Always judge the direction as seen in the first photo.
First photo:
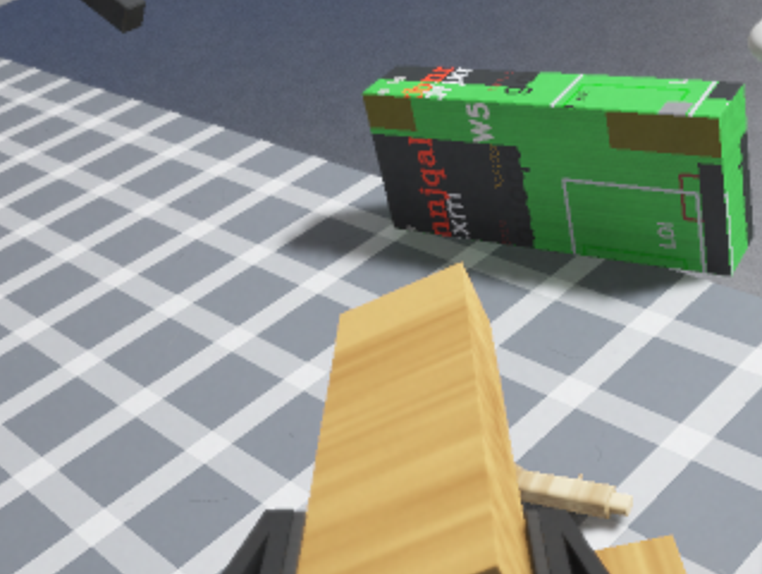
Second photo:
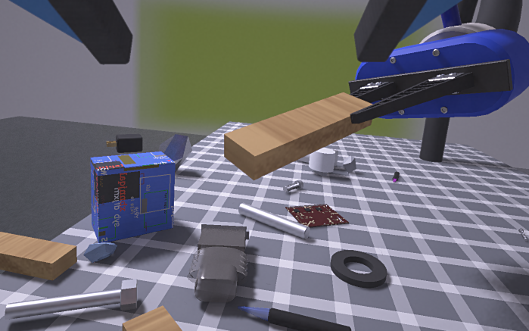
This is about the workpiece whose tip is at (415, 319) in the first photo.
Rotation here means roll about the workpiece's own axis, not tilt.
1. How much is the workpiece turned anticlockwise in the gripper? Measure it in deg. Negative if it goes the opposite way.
24

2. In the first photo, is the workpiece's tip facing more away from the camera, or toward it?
away

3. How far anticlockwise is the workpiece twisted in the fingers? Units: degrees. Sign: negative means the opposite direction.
24
